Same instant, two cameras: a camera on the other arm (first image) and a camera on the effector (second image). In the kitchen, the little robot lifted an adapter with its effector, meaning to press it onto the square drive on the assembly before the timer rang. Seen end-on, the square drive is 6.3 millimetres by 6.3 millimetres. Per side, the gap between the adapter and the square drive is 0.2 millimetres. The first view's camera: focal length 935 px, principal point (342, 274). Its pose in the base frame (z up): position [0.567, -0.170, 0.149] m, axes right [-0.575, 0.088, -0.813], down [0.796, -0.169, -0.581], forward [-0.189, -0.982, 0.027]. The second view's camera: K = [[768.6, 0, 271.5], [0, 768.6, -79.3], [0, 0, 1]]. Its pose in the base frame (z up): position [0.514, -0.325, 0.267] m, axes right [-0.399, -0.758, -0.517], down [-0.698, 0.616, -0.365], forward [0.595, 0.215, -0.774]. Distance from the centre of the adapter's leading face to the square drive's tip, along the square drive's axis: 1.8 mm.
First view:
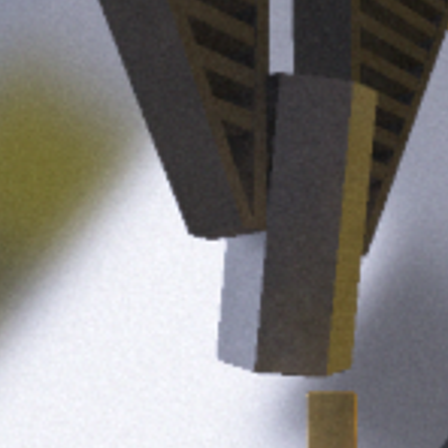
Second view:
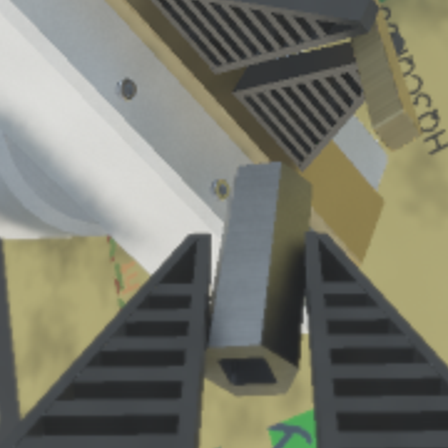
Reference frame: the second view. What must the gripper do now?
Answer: Swing the adapter's tail end 9 degrees to the right and 11 degrees nearer to the camera, pivoting on its leading end. Turn it 21 degrees anticlockwise, as seen from its tail end. Move the adapter 22.2 mm to the right and 6.1 mm nearer to the camera. Then guide it straight on.
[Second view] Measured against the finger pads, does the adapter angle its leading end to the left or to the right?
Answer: Right
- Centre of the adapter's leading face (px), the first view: (284, 365)
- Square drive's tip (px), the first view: (331, 391)
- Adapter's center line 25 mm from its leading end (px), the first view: (305, 131)
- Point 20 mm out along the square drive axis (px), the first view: (329, 241)
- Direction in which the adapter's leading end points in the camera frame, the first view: [-0.09, 0.99, 0.06]
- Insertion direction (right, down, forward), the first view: [0.01, 0.99, -0.17]
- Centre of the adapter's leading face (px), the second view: (270, 187)
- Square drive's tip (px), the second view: (397, 132)
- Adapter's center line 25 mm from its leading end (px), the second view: (252, 335)
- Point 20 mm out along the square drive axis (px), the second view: (422, 218)
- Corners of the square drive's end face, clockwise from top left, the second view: (374, 129), (402, 112), (420, 135), (393, 151)
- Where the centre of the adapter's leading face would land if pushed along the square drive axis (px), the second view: (270, 180)
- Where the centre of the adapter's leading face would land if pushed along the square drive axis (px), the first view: (284, 382)
